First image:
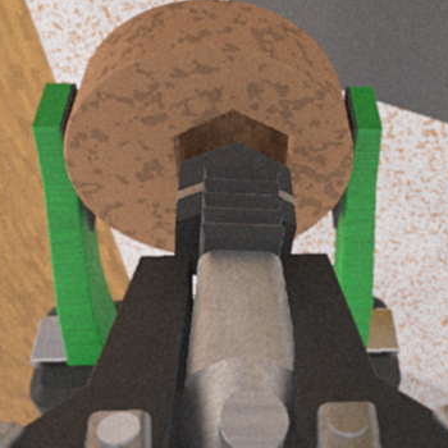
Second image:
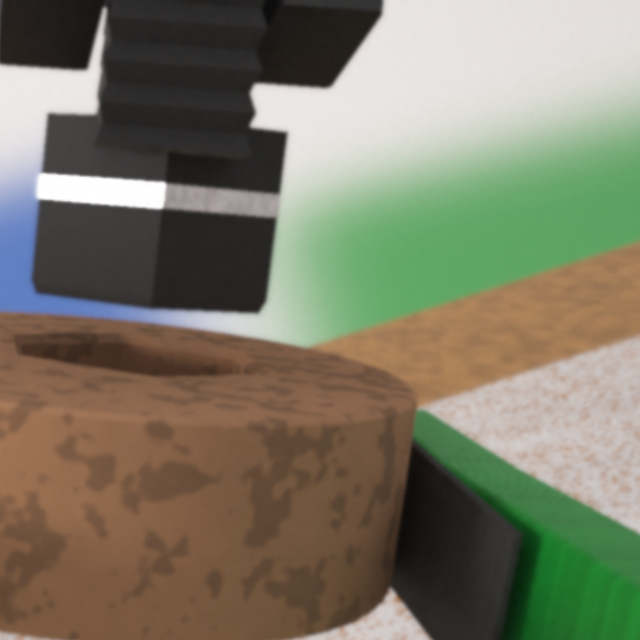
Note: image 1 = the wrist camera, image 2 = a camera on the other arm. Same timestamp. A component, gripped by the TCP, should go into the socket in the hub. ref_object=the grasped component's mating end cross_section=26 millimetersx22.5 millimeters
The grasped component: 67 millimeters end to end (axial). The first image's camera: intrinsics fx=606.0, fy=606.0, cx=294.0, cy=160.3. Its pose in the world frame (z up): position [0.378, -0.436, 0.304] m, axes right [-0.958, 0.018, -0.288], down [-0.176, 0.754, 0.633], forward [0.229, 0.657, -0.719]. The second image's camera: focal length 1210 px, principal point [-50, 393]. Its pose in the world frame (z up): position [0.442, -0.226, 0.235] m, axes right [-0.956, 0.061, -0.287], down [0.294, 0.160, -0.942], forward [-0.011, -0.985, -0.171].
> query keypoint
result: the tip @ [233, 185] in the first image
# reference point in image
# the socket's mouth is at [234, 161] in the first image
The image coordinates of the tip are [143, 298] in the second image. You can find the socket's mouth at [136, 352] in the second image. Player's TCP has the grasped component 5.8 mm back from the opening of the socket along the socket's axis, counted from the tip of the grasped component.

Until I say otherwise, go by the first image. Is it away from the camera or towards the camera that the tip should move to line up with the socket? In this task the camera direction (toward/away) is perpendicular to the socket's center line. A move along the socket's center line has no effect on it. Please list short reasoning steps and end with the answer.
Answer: The first image: tip at [233, 185], socket at [234, 161]
The second image: tip at [143, 298], socket at [136, 352]
Let g be the gap along the axis, d the offset away from the first image's camera, and s the offset to the right in the first image
s ≈ -0.1 mm
In the first image it looks 5.2 mm out along the axis: 0.68 g + 0.73 d = 5.2
In the second image it looks 5.5 mm out along the axis: 0.99 g - 0.14 d + 0.02 s = 5.5
Solving: g = 5.8 mm, d = 1.7 mm
Final answer: towards
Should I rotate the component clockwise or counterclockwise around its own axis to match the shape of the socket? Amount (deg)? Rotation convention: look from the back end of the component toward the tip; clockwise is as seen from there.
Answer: counterclockwise, 5°
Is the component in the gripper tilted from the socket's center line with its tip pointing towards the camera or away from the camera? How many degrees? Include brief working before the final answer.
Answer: If it were straight, the component would be seen about 45° from end-on
It's seen about 44° from end-on
Its back end leans 45 - 44 = 1° towards the camera, so its tip points away from the camera
Final answer: away, 1°
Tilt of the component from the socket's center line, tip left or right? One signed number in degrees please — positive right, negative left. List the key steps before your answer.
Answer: Tip at [233, 185]
50 mm back along its center line: [236, 413]
If it were straight, that would be at [232, 417]
The difference has a component of 3.8 px right
At about 6.62 px/mm, that's 3.8 / 6.62 = 0.6 mm
Its back end leans asin(0.6 / 50) = 1° that way, so its tip points left
Final answer: -1
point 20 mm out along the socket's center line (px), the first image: [233, 231]
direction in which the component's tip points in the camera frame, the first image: [-0.08, -0.66, 0.75]
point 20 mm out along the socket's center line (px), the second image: [156, 156]
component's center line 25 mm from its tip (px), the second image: [170, 45]
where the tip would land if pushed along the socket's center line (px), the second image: [137, 355]
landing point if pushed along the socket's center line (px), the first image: [233, 167]
